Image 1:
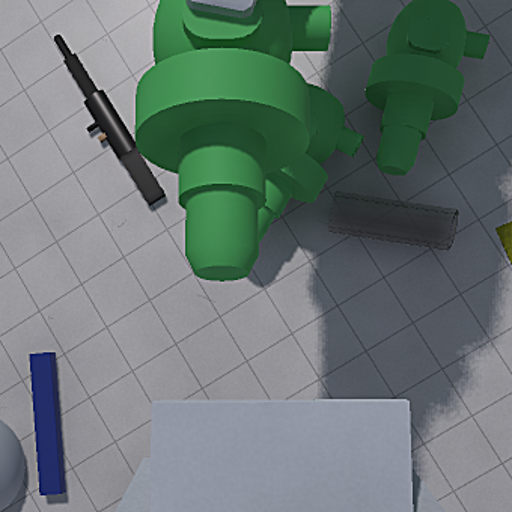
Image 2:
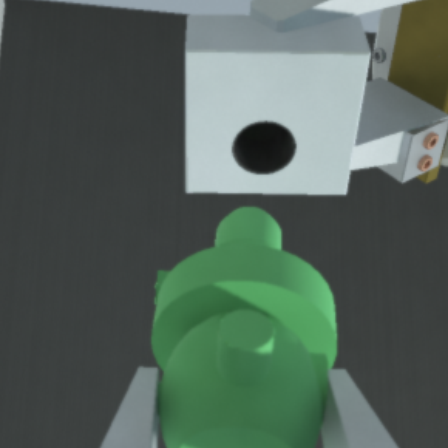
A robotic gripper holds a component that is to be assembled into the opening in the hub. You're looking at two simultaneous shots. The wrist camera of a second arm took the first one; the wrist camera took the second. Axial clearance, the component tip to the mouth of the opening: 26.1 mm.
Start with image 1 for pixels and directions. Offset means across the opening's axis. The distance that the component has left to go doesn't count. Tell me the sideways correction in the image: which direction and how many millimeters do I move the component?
Right, 3 mm

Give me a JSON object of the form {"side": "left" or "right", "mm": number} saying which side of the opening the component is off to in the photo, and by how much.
{"side": "left", "mm": 3}

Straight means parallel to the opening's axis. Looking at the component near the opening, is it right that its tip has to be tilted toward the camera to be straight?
No

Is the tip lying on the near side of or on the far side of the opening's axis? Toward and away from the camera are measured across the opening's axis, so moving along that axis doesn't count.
Far side

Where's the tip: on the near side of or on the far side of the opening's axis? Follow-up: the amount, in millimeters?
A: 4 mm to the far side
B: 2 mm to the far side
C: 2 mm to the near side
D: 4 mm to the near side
A

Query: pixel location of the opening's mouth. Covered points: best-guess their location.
(239, 406)

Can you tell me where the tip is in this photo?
(221, 273)

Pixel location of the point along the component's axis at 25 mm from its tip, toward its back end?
(222, 153)

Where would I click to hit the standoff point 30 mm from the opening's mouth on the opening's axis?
(238, 248)

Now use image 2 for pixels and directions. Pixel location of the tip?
(249, 225)

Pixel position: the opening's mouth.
(264, 148)

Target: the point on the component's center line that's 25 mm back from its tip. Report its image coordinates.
(245, 303)

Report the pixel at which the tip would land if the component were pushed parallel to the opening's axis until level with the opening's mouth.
(246, 159)

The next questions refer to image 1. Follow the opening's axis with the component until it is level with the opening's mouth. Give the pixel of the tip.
(222, 407)

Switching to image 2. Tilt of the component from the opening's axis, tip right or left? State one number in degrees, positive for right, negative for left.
3.6

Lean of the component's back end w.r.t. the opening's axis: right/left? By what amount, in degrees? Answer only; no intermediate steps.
Left, 3.6°

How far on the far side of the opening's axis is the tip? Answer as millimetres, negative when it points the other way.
3

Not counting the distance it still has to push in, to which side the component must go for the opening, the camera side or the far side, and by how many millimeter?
To the camera side, 3 mm.
